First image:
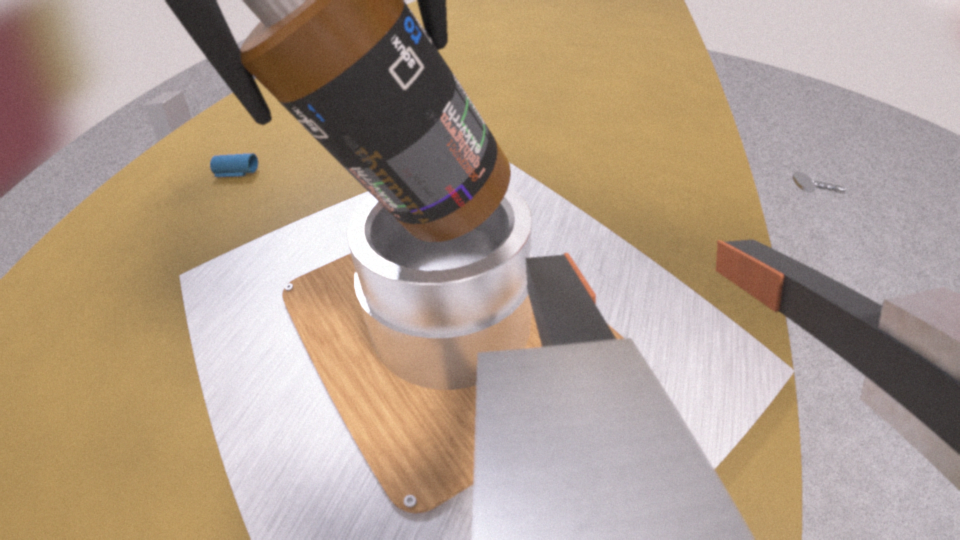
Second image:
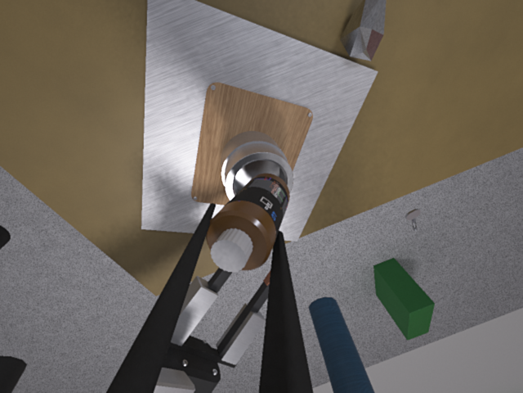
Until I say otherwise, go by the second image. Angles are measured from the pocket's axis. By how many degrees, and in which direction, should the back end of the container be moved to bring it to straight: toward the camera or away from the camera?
20°, away from the camera

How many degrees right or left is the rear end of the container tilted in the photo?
20° left.

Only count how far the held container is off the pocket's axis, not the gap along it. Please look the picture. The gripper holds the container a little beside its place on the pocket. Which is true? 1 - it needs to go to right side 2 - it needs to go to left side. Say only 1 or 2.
2

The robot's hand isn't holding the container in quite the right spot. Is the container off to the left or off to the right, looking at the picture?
It's off to the right.

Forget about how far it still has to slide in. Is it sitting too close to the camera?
No

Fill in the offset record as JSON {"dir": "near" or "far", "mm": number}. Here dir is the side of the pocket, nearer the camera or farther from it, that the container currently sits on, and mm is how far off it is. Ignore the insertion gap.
{"dir": "far", "mm": 6.2}

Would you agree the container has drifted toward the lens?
No
